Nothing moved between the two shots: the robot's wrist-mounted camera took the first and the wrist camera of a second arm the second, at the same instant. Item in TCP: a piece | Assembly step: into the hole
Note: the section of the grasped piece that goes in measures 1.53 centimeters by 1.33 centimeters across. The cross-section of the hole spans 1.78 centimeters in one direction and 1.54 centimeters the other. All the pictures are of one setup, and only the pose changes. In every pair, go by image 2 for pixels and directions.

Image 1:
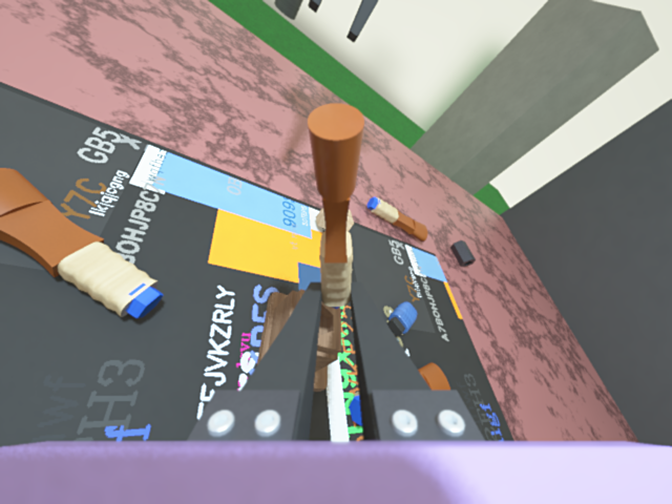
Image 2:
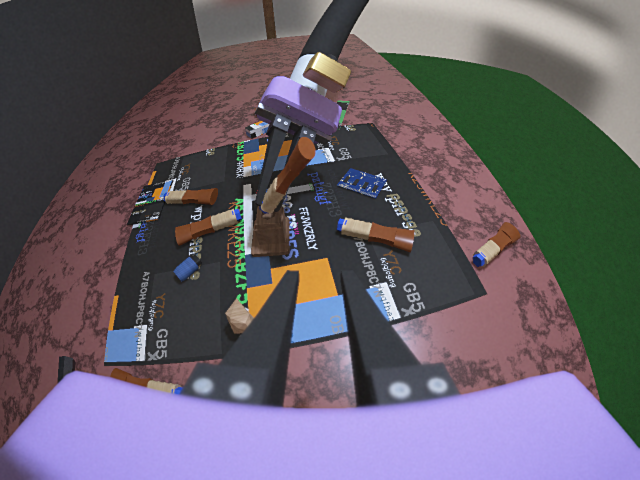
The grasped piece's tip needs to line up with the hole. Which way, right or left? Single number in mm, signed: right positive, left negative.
1.3

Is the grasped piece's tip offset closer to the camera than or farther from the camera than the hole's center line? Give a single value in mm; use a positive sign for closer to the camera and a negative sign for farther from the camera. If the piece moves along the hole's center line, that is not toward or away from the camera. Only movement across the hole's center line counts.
5.9

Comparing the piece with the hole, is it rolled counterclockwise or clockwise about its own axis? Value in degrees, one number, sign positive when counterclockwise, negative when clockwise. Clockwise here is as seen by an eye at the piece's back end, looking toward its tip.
-2

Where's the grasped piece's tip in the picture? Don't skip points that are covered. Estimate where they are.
(265, 208)

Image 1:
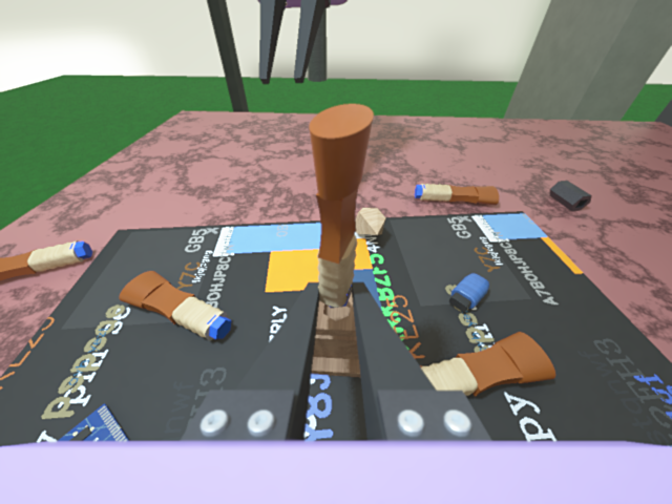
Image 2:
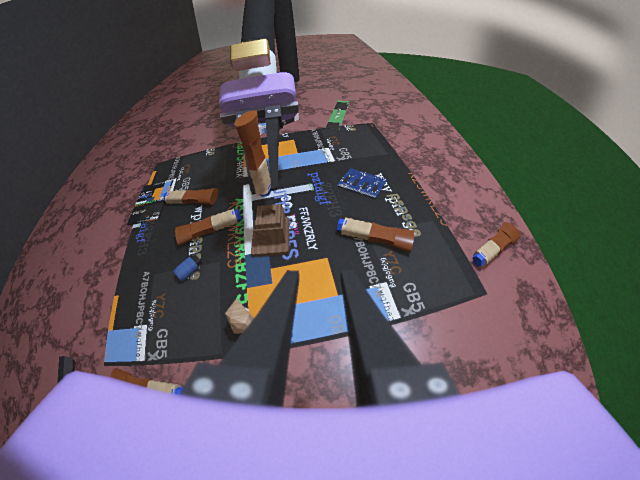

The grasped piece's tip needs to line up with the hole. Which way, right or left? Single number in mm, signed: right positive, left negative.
-2.0

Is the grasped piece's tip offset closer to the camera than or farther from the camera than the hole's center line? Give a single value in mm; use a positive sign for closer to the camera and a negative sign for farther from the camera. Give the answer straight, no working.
-8.8

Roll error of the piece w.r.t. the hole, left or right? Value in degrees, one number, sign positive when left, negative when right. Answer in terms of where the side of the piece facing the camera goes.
17

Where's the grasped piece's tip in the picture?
(264, 192)

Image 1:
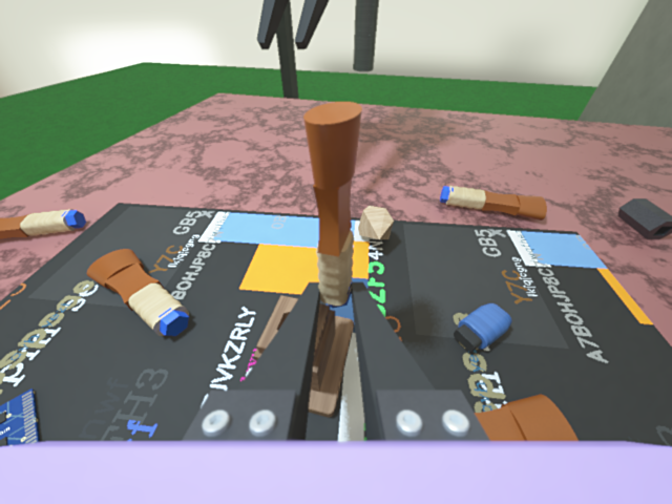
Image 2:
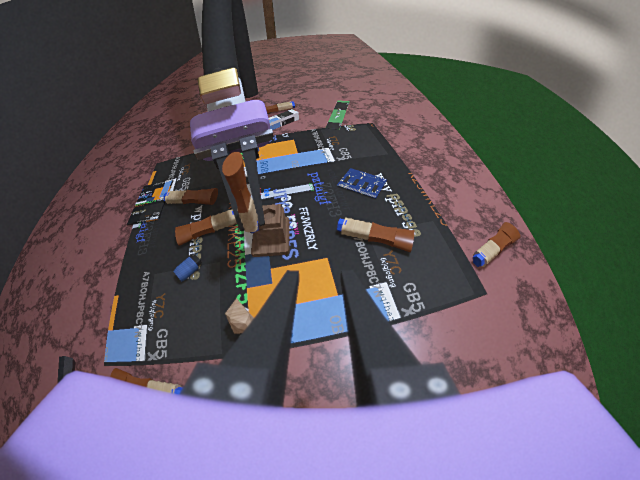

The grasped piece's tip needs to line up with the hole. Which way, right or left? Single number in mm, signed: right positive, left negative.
19.8

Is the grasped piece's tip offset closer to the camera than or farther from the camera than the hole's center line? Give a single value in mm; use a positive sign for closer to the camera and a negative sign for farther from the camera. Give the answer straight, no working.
14.3

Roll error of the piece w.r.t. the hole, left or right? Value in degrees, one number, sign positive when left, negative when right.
2

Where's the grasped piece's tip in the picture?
(252, 227)

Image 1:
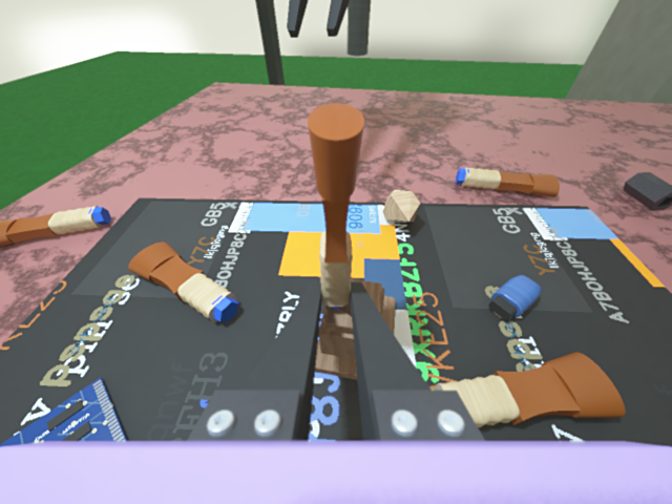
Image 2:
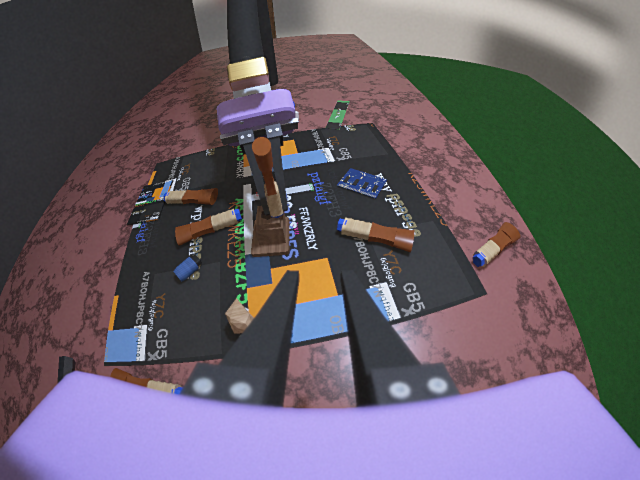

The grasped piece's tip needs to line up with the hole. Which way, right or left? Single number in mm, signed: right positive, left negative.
-9.1

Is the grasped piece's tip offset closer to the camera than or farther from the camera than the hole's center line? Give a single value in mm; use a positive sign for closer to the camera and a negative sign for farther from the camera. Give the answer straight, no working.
2.7

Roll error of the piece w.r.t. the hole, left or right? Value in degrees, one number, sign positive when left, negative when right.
-11

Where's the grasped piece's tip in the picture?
(276, 213)

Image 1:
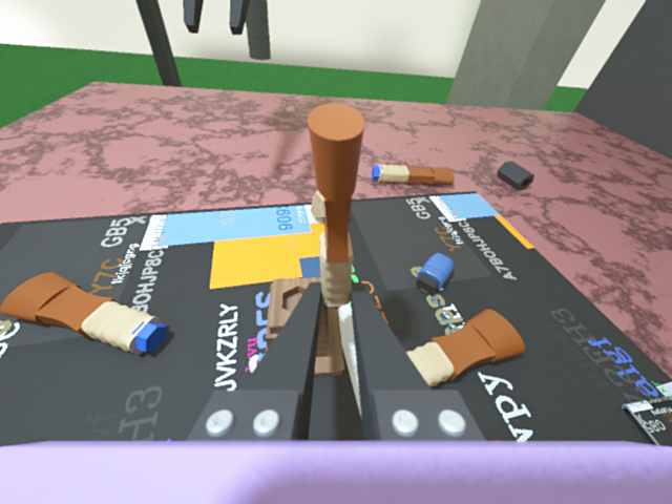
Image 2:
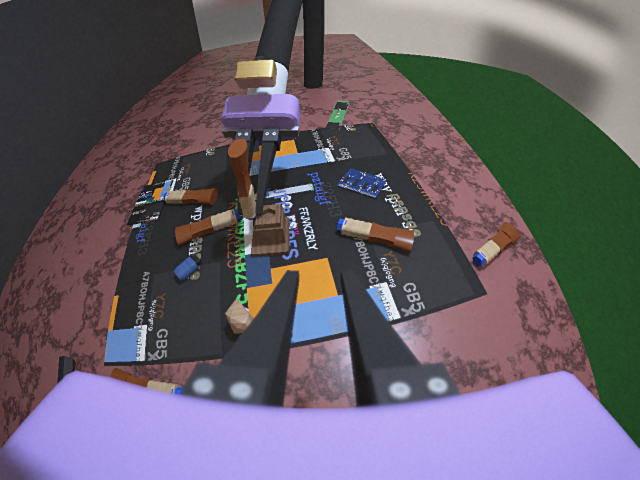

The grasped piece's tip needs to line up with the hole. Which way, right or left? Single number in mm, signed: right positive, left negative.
18.5

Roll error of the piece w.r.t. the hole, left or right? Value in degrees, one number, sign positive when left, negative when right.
2

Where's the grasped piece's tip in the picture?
(250, 215)
